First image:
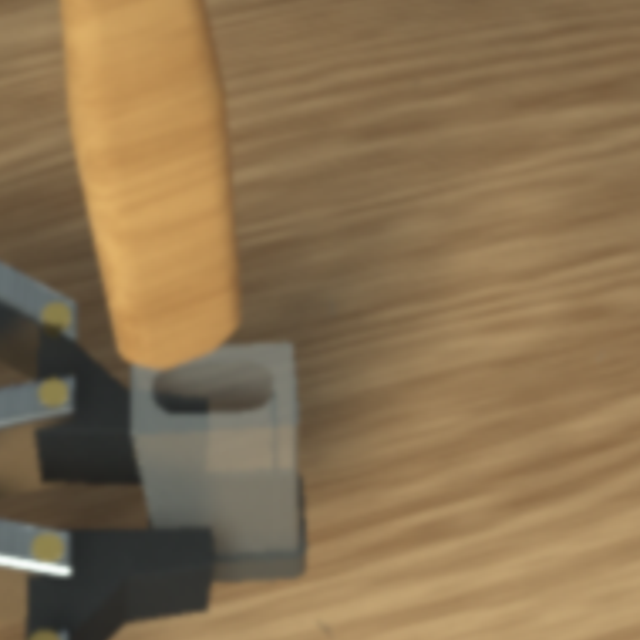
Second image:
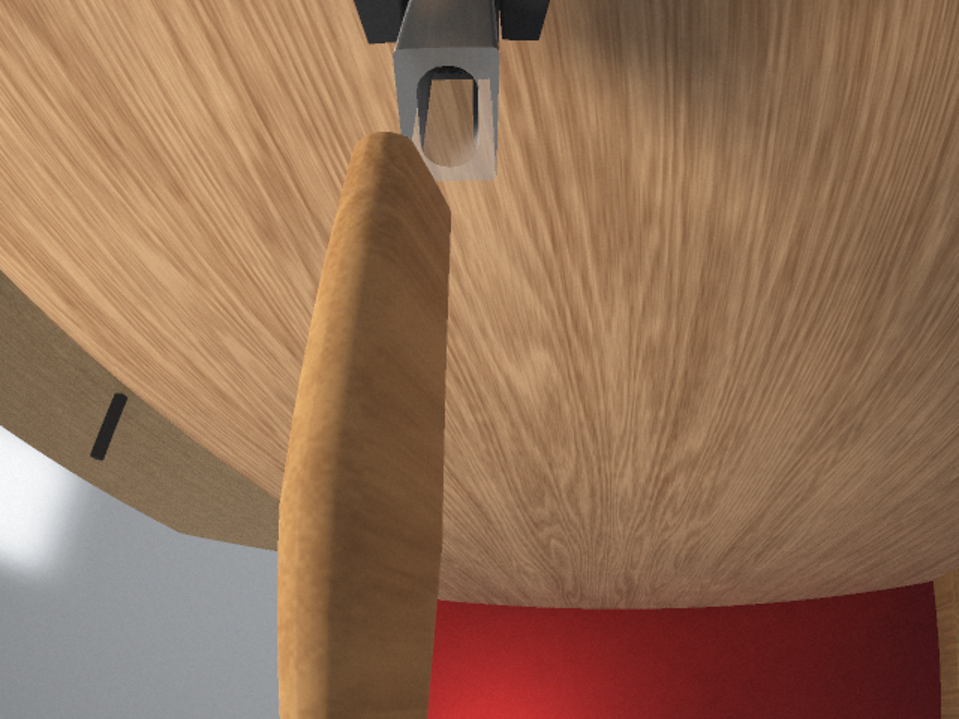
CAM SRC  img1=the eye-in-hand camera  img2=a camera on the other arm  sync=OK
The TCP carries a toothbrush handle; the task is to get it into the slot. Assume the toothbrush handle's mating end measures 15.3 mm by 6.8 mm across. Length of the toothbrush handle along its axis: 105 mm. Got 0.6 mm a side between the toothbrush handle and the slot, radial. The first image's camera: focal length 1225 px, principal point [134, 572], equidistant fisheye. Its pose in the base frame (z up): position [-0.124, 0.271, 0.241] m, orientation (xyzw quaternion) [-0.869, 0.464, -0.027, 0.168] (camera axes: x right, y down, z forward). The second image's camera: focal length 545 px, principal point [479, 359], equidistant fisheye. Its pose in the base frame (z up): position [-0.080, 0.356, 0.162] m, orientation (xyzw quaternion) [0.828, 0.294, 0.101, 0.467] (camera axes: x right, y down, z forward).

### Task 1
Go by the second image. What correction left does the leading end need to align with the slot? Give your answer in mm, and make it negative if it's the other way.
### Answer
-4.4
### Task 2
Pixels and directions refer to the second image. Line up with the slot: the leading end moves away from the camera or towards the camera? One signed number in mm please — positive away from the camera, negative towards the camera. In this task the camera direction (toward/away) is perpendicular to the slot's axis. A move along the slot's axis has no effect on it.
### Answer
+2.4
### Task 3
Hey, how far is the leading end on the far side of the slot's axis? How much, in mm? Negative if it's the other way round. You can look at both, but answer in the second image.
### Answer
-2.4
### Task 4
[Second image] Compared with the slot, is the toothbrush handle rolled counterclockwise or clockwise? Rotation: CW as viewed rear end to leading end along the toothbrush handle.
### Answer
Counterclockwise
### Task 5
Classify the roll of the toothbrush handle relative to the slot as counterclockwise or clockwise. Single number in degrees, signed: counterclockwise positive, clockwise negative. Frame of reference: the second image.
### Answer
+21
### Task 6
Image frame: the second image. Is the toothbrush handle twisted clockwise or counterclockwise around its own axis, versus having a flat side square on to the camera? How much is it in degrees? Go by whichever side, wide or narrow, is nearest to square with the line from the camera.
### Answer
Counterclockwise, 33 deg
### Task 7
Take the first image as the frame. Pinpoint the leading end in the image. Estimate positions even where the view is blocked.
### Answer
[182, 348]
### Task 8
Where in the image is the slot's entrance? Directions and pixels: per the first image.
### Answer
[213, 387]
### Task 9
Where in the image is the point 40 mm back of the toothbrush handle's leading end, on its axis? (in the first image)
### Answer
[147, 102]
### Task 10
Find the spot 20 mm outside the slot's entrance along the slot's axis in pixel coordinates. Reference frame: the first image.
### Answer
[203, 293]
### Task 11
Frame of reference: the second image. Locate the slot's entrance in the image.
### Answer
[448, 119]
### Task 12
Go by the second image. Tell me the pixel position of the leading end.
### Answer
[406, 166]
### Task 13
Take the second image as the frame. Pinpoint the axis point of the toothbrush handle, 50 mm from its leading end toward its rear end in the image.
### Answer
[360, 676]
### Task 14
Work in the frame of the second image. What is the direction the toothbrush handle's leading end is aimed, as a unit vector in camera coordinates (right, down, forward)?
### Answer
[-0.01, -0.84, 0.55]
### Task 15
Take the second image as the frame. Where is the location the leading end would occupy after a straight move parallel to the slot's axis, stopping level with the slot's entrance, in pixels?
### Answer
[416, 101]
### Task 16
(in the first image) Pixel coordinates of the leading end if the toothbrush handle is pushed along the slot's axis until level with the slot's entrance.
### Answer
[191, 414]
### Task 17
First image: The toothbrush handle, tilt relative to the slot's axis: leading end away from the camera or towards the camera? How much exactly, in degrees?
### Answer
0 deg
